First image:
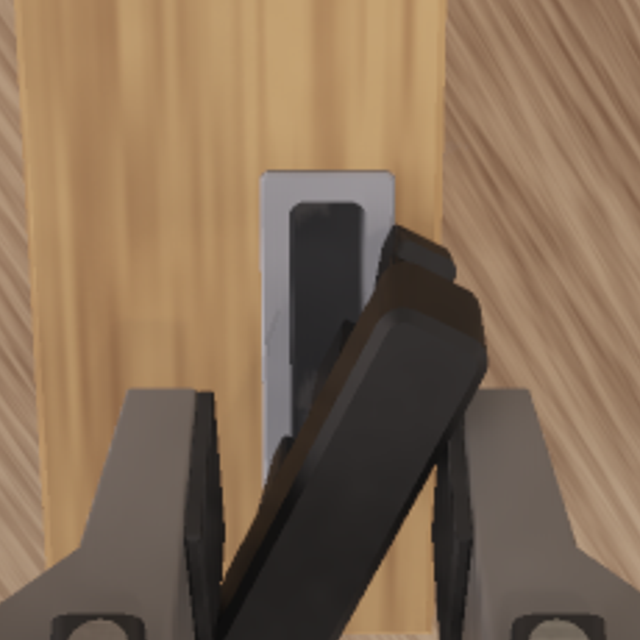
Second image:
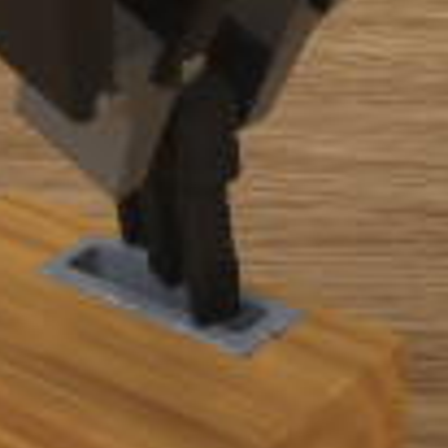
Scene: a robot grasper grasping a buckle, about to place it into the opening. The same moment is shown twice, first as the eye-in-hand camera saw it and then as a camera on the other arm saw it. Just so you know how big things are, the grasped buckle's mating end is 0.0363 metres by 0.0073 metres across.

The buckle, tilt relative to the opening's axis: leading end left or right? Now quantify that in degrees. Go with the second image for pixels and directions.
right, 4°

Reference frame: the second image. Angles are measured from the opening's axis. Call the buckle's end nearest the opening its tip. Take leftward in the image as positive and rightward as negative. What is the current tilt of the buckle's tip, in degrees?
-4°

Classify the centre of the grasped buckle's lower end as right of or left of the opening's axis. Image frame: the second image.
right

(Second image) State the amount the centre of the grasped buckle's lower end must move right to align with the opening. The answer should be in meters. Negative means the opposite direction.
-0.0023

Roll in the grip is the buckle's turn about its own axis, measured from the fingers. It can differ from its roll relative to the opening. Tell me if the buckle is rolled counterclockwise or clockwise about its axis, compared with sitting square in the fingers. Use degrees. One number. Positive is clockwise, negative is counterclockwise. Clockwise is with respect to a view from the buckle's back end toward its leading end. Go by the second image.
26

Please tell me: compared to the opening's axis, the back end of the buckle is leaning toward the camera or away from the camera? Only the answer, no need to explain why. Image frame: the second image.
toward

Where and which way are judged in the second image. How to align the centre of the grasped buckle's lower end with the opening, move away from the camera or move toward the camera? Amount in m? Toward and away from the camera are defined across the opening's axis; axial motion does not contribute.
toward, 0.0029 m

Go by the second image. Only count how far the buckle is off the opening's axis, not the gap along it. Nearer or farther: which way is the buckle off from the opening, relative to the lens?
Farther

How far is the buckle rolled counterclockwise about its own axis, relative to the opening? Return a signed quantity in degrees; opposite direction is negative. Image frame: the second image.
-26

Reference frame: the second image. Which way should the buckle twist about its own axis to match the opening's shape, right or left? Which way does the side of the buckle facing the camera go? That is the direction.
right

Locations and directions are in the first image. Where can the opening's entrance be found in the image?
(327, 357)

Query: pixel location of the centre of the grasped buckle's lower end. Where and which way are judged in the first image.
(359, 356)

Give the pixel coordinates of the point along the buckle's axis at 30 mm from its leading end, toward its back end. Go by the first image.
(345, 472)

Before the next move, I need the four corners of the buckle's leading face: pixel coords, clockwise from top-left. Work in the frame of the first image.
(394, 222), (451, 250), (326, 485), (271, 458)

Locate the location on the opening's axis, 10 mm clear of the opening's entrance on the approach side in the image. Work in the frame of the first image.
(327, 393)

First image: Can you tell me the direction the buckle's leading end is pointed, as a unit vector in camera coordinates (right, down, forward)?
[0.07, -0.21, 0.98]

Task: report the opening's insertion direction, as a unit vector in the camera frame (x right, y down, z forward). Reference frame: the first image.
[0.00, -0.24, 0.97]

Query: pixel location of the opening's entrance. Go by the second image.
(165, 287)

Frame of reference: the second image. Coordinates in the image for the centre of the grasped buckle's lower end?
(178, 275)

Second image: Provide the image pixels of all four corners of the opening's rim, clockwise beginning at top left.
(61, 263), (97, 243), (274, 311), (240, 335)

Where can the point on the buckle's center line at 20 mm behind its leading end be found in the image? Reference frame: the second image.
(164, 166)

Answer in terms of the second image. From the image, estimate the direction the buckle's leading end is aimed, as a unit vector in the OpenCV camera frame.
[0.07, 0.83, 0.55]

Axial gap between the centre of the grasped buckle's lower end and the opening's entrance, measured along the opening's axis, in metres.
0.0004 m

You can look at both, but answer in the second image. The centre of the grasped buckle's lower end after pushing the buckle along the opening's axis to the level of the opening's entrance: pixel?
(179, 277)

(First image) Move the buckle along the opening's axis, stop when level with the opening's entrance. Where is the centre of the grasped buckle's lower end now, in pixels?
(359, 355)

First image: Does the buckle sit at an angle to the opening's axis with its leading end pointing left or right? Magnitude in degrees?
right, 4°

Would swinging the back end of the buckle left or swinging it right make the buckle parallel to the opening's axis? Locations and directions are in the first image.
right
